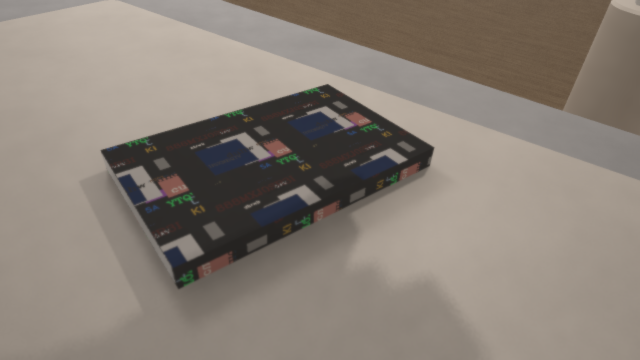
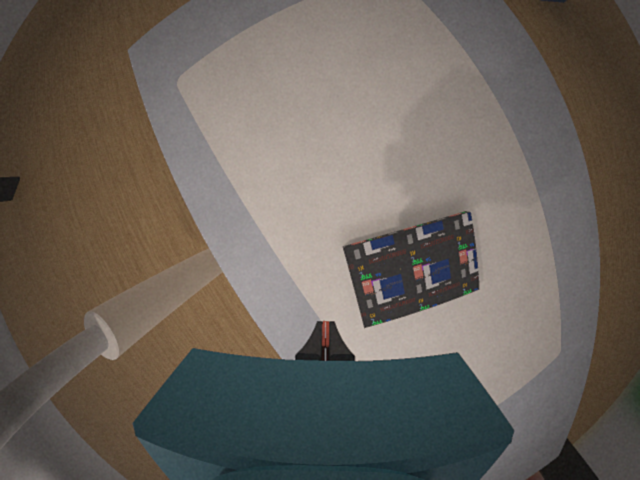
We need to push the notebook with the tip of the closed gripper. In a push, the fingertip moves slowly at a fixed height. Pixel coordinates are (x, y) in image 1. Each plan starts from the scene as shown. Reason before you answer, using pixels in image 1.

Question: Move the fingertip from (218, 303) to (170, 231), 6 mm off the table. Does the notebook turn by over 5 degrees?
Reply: Center of mass: (273, 158)
Looking along the push, its line passes 63 mm left of the center of mass.
Pushing on the left turns it clockwise.
Answer: Yes.

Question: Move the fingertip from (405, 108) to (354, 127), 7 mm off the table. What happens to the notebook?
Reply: Center of mass: (273, 158)
Looking along the push, its line passes 1 mm left of the center of mass.
That leaves almost no lever to turn it.
Answer: It slides along with almost no turn.

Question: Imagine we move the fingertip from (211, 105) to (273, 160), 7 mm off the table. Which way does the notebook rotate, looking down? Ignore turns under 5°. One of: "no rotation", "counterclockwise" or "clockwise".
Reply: Center of mass: (273, 158)
Looking along the push, its line passes 2 mm right of the center of mass.
That leaves almost no lever to turn it.
Answer: no rotation

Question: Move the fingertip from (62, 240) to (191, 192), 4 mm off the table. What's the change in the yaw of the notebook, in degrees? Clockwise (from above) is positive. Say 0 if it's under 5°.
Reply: Center of mass: (273, 158)
The line of the push goes through the center of mass.
That leaves almost no lever to turn it.
Answer: 0

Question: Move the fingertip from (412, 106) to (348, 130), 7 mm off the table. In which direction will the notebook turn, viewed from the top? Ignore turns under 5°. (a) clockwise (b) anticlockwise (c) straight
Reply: Center of mass: (273, 158)
Looking along the push, its line passes 1 mm left of the center of mass.
That leaves almost no lever to turn it.
Answer: c

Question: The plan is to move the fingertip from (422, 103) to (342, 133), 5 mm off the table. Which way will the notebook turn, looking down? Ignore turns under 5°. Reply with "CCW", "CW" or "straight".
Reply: Center of mass: (273, 158)
The line of the push goes through the center of mass.
That leaves almost no lever to turn it.
Answer: straight
